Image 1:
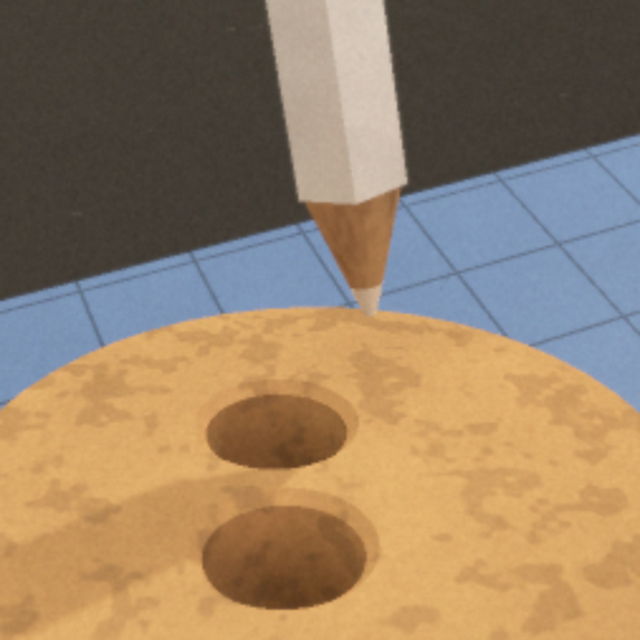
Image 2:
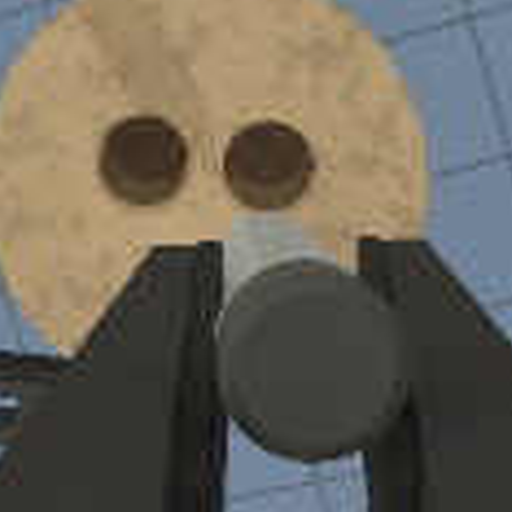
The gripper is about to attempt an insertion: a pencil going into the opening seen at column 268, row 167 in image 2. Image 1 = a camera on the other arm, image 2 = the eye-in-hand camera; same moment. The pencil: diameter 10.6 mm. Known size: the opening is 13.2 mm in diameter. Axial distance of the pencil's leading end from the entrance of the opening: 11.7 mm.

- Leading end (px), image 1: (370, 313)
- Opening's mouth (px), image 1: (276, 421)
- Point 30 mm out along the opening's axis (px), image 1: (273, 116)
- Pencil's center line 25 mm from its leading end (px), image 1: (330, 47)
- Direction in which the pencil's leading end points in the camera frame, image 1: [0.15, 0.92, 0.35]
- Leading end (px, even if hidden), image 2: (258, 242)
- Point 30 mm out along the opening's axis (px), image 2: (275, 206)
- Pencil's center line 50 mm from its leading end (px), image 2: (272, 273)
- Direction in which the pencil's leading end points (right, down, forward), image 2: [-0.03, 0.06, 1.00]
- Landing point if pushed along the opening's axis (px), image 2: (257, 225)
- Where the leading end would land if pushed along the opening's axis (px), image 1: (368, 426)

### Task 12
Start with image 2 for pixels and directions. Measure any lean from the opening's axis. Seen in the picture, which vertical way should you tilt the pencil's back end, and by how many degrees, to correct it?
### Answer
Down, 9°

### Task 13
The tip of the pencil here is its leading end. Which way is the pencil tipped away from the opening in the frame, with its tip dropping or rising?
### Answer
dropping

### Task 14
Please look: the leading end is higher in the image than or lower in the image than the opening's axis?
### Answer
Lower

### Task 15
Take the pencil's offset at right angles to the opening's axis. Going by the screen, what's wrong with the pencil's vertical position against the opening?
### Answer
It's low

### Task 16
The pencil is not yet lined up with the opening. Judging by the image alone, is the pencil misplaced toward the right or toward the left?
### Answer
Toward the left

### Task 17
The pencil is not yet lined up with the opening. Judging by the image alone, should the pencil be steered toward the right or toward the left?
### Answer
Toward the right

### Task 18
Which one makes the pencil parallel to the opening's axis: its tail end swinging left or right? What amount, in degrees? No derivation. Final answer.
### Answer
0°

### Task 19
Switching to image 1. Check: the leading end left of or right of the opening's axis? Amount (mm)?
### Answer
Right, 9 mm

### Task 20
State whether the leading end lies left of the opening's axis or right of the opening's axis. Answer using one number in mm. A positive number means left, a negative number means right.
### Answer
-9
